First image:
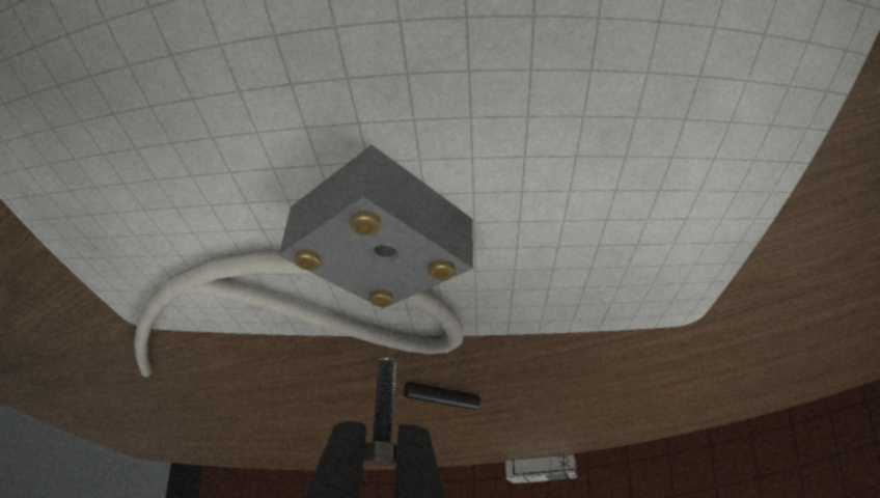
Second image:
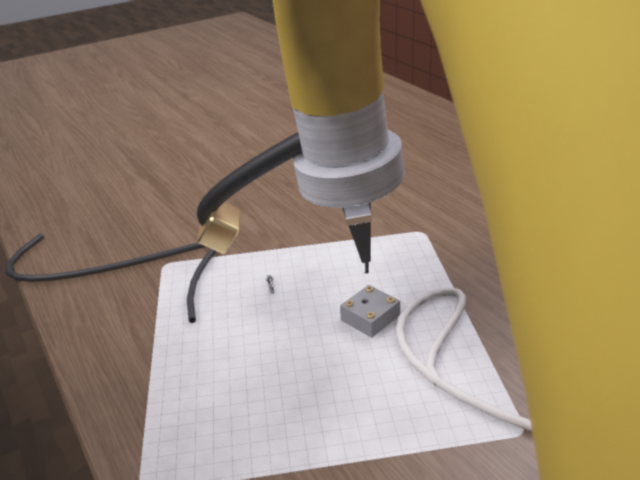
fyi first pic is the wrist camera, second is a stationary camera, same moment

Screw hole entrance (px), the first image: x=384, y=253
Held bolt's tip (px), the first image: x=387, y=361
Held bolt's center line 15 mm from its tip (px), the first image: x=382, y=428
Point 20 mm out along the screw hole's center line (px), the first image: x=377, y=330
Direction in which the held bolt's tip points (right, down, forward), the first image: [0.02, -0.82, 0.57]
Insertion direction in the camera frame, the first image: [0.02, -0.82, 0.57]
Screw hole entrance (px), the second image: x=365, y=301
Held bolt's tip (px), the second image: x=366, y=272
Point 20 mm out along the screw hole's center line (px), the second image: x=364, y=281
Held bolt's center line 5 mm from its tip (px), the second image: x=366, y=267
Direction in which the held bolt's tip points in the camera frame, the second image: [0.06, 0.83, 0.55]
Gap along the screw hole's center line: 26.2 mm
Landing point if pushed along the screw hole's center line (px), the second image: x=367, y=298
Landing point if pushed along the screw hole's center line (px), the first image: x=395, y=258
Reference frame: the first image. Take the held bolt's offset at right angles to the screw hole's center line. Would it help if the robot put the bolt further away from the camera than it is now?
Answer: No
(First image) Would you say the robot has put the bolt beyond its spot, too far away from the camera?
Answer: Yes
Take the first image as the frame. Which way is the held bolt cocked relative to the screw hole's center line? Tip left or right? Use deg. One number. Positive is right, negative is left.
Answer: 0
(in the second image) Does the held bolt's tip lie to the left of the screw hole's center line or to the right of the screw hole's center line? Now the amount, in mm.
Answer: Right, 1.8 mm
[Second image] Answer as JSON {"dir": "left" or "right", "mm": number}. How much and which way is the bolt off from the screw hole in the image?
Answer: {"dir": "right", "mm": 1.8}
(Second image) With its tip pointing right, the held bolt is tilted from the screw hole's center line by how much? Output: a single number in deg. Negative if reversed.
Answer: 0
